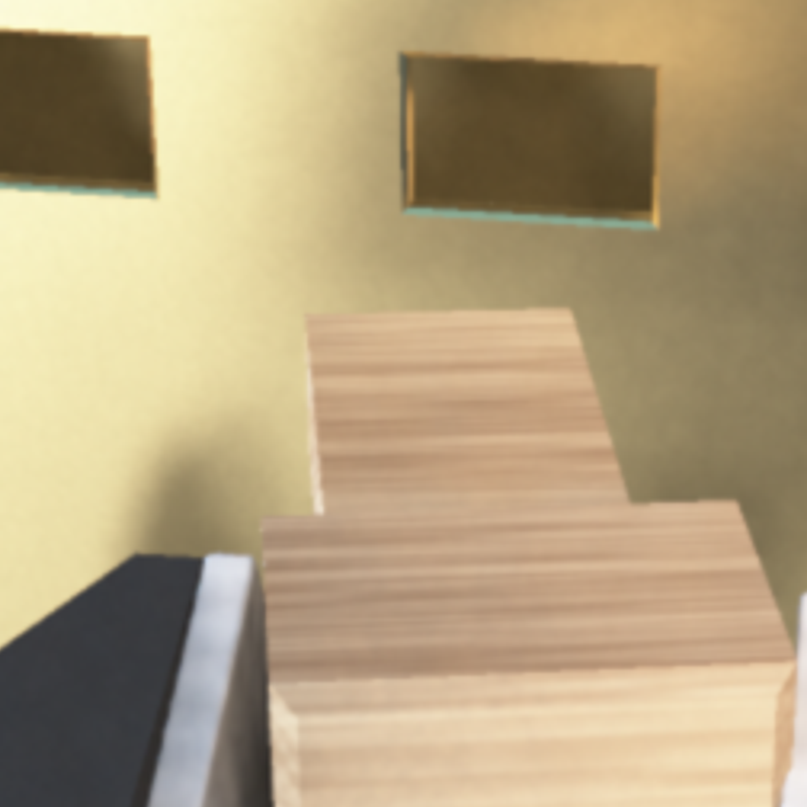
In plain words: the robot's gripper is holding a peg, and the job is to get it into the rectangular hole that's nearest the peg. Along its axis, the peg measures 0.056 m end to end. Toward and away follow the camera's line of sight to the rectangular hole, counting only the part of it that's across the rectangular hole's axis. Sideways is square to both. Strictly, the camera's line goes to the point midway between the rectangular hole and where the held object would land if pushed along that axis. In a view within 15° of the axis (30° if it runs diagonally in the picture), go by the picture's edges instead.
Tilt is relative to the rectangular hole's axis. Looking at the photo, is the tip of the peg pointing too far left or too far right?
It's pointing too far left.
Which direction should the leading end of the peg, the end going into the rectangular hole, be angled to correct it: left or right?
right
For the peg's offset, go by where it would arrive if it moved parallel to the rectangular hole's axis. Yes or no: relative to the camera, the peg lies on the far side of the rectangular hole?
Yes
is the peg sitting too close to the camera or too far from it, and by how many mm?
too far from the camera, 7.1 mm
